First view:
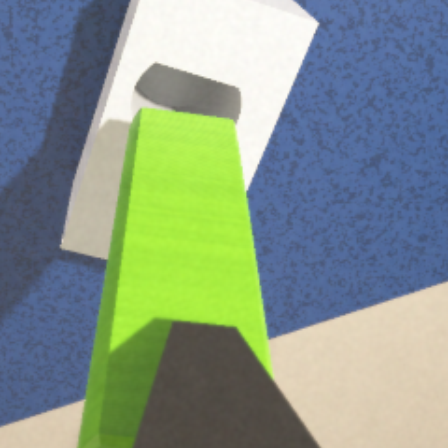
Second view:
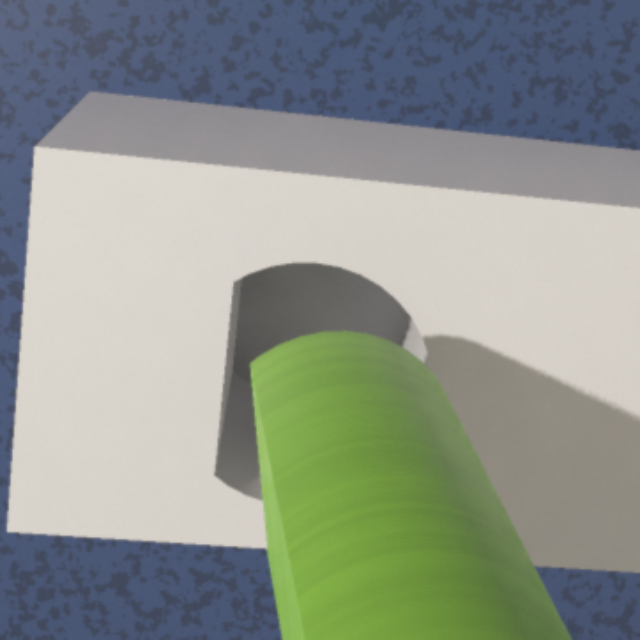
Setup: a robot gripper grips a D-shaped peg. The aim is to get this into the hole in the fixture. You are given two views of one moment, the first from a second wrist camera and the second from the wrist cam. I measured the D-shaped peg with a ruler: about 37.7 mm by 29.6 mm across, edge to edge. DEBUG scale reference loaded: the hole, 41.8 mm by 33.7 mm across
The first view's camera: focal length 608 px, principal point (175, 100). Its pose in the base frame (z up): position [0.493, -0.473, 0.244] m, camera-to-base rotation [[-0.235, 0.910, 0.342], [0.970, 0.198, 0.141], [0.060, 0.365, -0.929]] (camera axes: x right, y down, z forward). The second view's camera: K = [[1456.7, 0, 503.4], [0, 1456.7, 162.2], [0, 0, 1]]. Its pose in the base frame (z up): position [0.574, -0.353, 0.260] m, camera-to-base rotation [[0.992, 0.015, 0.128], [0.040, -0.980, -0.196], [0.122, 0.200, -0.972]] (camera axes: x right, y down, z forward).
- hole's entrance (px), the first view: (186, 105)
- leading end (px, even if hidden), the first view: (182, 138)
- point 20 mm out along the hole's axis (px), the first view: (190, 127)
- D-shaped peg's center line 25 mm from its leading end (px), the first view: (182, 180)
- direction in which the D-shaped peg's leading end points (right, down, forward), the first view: [0.01, -0.46, 0.89]
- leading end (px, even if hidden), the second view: (330, 446)
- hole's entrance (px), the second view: (303, 386)
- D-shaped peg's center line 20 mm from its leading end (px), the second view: (349, 509)
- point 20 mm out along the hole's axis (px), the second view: (301, 433)
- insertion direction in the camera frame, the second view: [-0.12, -0.20, 0.97]
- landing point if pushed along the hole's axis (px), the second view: (330, 397)
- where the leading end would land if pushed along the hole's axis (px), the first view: (178, 115)

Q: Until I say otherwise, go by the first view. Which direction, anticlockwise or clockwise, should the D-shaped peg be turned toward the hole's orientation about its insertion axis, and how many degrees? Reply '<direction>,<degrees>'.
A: clockwise,10

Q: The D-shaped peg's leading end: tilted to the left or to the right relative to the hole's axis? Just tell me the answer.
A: right

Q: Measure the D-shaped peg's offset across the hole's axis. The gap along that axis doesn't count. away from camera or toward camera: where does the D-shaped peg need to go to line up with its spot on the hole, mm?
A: toward camera, 3.3 mm

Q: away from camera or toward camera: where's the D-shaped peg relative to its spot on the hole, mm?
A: away from camera, 3.3 mm

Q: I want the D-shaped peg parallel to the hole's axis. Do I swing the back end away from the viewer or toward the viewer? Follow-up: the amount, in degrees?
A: 5 deg toward

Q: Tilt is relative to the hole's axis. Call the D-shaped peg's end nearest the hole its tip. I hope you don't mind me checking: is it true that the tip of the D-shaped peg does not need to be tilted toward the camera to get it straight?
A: Yes

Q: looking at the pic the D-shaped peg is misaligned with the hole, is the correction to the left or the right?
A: to the right

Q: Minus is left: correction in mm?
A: 3.5 mm

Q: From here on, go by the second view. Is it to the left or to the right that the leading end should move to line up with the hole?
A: left
